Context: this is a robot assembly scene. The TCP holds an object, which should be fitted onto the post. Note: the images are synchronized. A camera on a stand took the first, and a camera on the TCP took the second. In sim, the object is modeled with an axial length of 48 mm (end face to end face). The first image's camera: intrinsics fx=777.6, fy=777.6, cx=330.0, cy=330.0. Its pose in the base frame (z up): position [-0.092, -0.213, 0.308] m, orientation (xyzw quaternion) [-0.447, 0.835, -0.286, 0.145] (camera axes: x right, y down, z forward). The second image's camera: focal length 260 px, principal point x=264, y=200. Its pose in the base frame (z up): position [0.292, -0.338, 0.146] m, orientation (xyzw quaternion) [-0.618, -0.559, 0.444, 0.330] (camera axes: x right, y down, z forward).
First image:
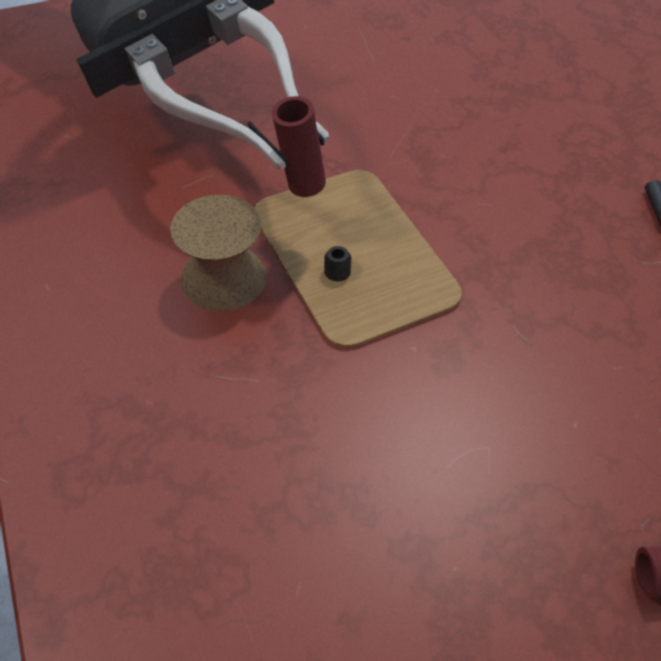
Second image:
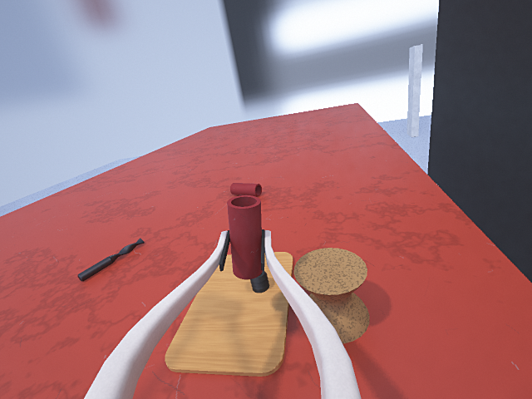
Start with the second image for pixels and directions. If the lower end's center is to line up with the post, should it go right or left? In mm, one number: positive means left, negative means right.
-6.0

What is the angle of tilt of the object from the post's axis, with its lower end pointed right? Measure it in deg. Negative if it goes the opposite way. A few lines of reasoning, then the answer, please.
Lower end at x=247, y=269
30 mm back along its center line: x=245, y=228
If it were straight, that would be at x=237, y=229
The difference has a component of 8.0 px right
At about 1.69 px/mm, that's 8.0 / 1.69 = 4.7 mm
Its tail end leans asin(4.7 / 30) = 9° that way, so its lower end points left
Final answer: -9

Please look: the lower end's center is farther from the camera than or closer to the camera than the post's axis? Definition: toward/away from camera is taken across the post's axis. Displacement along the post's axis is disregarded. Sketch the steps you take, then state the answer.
The second image: lower end at x=247, y=269, post at x=257, y=273
The first image: lower end at x=307, y=183, post at x=338, y=253
Let g be the gap along the axis, d the offset away from the second image's camera, and s the offset to the right in the second image
s ≈ -6.0 mm
In the second image it looks 3.5 mm out along the axis: 0.79 g + 0.61 d + 0.01 s = 3.5
In the first image it looks 34.7 mm out along the axis: 0.68 g - 0.49 d - 0.54 s = 34.7
Solving: g = 26.1 mm, d = -28.0 mm
Final answer: Closer
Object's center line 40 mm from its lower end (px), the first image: x=295, y=123
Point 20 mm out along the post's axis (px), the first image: x=338, y=225
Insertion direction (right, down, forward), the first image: [-0.01, 0.61, 0.79]
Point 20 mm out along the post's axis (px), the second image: x=252, y=251
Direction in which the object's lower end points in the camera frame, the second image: [0.02, 0.92, 0.39]
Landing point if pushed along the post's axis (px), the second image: x=255, y=300
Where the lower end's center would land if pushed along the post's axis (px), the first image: x=307, y=220

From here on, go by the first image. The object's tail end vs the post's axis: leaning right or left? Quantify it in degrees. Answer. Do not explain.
Left, 7°

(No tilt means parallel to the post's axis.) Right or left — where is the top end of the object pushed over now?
It is pushed over to the left.
